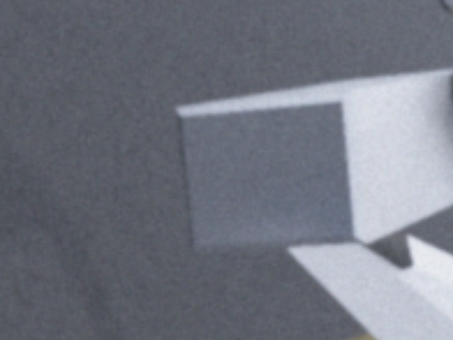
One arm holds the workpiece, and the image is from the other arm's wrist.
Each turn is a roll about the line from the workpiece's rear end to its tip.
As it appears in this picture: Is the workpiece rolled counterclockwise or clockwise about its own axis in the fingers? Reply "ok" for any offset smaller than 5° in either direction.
clockwise
